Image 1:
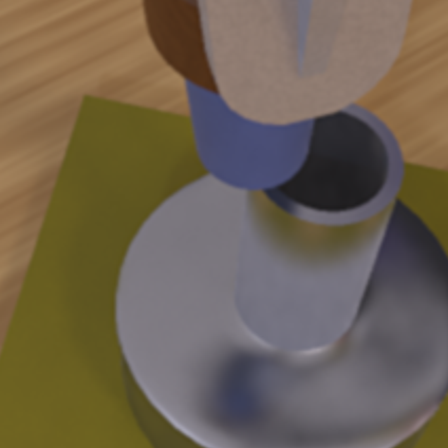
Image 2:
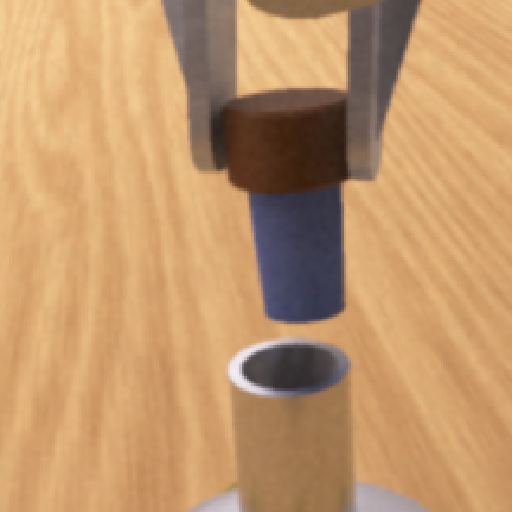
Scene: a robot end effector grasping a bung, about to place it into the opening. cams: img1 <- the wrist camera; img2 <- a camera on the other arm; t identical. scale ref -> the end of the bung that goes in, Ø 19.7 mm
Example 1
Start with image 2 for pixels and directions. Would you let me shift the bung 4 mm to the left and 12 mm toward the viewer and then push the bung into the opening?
Not yet. Swing the bung's rear end 5 degrees toward the viewer, pivoting on its leading end. Then make that move, and guide it straight in.
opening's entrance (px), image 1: [327, 158]
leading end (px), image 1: [252, 140]
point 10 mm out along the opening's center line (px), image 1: [336, 119]
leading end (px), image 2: [305, 309]
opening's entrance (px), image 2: [289, 366]
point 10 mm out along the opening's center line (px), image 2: [286, 322]
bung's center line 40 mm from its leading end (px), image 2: [289, 126]
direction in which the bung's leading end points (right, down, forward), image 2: [0.08, 0.97, 0.25]
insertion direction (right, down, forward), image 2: [0.05, 0.94, 0.34]
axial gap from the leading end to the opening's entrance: 7 mm
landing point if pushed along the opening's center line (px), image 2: [306, 338]
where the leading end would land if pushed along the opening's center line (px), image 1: [249, 167]
